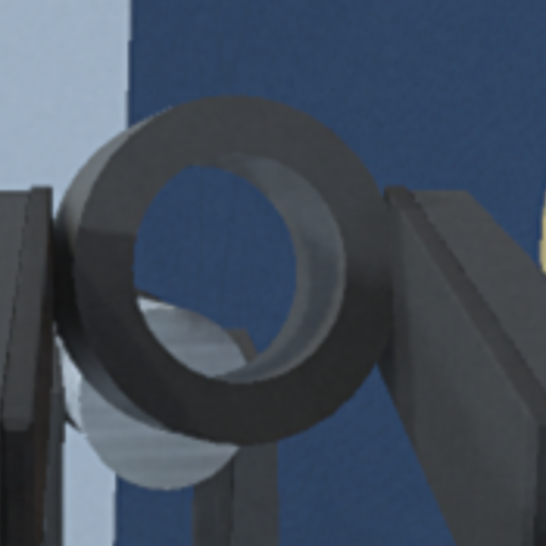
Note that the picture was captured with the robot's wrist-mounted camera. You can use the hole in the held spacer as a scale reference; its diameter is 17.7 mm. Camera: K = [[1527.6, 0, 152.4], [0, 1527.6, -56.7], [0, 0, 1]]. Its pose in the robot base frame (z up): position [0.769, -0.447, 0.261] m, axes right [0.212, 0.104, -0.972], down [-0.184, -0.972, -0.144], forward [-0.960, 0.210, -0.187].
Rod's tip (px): (166, 397)
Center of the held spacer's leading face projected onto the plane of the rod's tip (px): (166, 267)
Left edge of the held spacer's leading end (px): (45, 269)

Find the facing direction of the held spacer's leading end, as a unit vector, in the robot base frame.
[-1.00, -0.05, 0.05]

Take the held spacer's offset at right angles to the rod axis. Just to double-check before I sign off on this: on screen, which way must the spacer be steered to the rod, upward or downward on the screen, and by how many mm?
Downward, 12.5 mm

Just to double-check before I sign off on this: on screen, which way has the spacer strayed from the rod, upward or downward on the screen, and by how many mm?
Upward, 12.5 mm
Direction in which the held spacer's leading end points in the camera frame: [-0.27, 0.23, 0.94]

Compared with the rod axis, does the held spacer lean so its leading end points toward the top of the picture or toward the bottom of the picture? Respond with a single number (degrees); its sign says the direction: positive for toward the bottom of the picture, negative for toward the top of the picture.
2

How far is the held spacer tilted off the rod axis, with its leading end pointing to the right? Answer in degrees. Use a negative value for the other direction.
-8

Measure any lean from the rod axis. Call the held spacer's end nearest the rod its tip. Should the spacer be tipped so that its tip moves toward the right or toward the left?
Its tip should move toward the right.

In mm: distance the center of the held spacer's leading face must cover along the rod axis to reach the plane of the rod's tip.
Unclear from nearly end-on: roughly 18 to 35 mm. A look from the side would help.
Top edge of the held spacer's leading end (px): (197, 112)
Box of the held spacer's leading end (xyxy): [46, 113, 347, 434]
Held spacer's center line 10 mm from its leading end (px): (237, 266)
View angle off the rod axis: 9 degrees
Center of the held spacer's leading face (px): (200, 269)

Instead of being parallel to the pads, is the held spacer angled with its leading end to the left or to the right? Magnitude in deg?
Left, 13 degrees

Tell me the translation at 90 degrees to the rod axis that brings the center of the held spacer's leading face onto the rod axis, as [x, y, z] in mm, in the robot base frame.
[0.1, -12.4, -1.2]

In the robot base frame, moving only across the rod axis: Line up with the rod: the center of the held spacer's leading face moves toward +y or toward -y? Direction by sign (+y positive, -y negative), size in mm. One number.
-12.4

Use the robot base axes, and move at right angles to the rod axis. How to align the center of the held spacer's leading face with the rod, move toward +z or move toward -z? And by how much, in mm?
-z, 1.2 mm

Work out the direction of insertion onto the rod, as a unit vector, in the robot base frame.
[-1.00, 0.00, -0.09]
